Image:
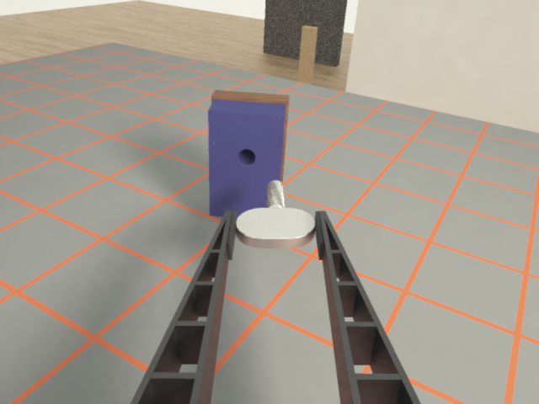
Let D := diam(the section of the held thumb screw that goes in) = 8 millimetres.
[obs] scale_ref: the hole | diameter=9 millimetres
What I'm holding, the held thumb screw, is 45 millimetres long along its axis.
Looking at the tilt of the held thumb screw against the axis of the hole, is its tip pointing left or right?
left
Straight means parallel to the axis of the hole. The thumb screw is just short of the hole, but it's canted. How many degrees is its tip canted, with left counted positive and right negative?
+2.8°
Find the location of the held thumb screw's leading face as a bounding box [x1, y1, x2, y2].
[267, 180, 283, 194]
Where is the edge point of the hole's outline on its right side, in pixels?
(255, 158)
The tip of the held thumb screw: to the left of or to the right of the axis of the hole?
right
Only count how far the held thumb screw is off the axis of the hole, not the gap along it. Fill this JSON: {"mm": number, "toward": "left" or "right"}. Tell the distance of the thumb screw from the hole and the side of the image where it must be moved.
{"mm": 17, "toward": "left"}
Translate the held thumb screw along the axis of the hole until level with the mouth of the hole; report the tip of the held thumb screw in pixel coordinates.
(277, 163)
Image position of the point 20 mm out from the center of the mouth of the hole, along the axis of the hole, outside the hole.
(242, 174)
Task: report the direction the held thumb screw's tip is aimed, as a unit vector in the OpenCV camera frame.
[0.01, -0.51, 0.86]
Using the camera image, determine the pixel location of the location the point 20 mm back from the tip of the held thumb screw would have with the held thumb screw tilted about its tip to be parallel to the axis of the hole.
(273, 209)
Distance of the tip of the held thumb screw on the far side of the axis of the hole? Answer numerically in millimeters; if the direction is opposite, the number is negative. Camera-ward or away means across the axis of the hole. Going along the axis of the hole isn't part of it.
0
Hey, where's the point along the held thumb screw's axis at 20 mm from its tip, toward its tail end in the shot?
(275, 209)
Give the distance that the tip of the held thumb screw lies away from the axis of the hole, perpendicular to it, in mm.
17
